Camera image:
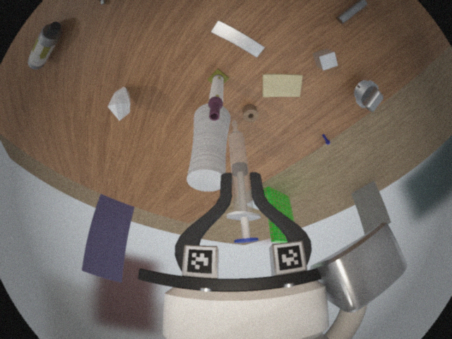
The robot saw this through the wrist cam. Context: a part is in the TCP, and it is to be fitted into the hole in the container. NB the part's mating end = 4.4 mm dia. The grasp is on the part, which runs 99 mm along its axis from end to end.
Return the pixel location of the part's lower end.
(234,121)
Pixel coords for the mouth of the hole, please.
(214,116)
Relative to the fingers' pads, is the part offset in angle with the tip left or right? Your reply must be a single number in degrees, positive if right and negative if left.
-3
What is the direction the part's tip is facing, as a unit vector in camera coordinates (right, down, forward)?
[-0.06, -0.86, 0.50]
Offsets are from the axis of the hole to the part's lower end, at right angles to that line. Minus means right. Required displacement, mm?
18.0 mm
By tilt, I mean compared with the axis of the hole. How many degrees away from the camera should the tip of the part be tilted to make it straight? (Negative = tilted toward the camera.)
7°
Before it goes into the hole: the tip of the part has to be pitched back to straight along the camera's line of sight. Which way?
Away from the lens
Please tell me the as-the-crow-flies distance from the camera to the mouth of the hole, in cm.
14.1 cm
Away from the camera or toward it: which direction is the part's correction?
Toward the camera.
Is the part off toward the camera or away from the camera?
away from the camera
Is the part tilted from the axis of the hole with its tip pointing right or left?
Left
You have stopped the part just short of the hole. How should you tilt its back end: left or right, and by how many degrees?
Left, 2°
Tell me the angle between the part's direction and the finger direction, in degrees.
12°
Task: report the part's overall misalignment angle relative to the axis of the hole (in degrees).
7°
